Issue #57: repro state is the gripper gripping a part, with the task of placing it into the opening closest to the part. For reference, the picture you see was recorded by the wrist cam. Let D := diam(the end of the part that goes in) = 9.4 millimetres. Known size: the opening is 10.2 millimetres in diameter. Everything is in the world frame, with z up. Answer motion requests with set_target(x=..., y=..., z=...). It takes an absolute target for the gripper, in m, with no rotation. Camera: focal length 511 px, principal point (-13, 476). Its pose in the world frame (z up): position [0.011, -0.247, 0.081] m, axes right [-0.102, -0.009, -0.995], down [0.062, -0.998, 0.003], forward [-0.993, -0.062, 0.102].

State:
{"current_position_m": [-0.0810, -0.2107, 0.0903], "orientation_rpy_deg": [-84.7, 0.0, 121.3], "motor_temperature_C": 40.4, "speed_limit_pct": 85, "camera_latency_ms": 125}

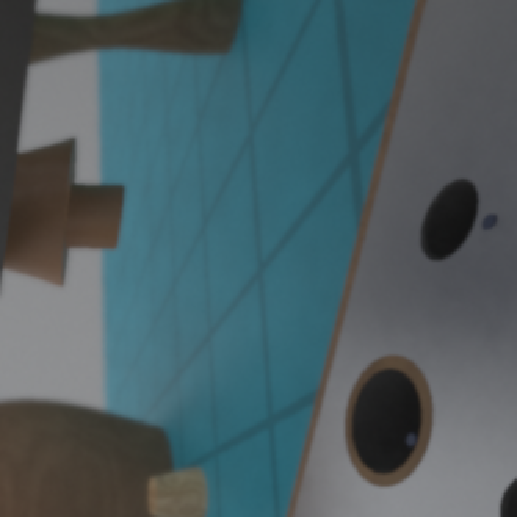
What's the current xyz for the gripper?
[-0.0810, -0.2107, 0.0903]
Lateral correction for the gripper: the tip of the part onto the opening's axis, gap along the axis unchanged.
set_target(x=-0.0819, y=-0.2134, z=0.0903)
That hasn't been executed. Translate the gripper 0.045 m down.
set_target(x=-0.0810, y=-0.2107, z=0.0453)
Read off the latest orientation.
[-84.7, 0.0, 121.3]
